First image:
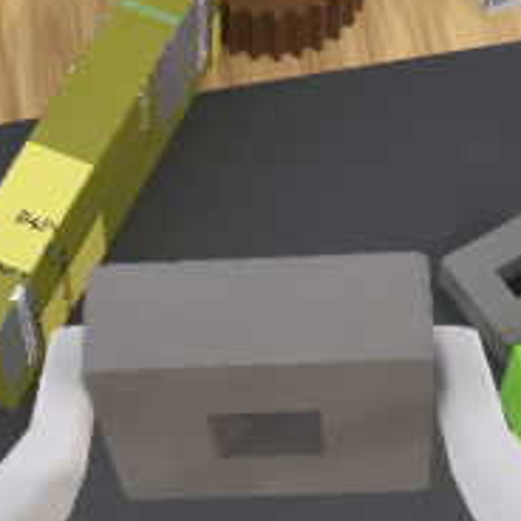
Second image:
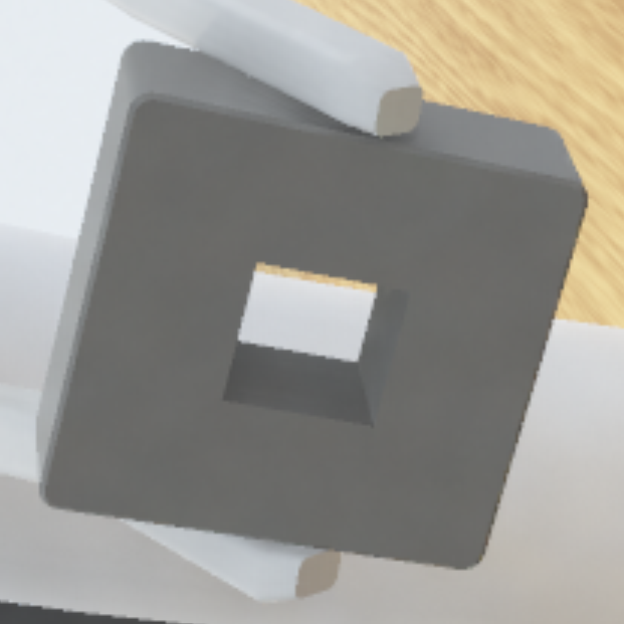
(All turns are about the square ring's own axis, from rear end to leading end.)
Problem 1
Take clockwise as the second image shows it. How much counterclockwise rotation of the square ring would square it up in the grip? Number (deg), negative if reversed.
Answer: 4.8

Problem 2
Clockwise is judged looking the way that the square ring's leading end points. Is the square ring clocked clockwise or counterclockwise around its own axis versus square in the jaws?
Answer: counterclockwise

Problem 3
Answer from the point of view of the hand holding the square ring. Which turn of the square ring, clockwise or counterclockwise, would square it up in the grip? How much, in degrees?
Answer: clockwise, 4.8°

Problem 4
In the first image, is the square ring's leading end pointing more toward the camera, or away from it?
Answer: away
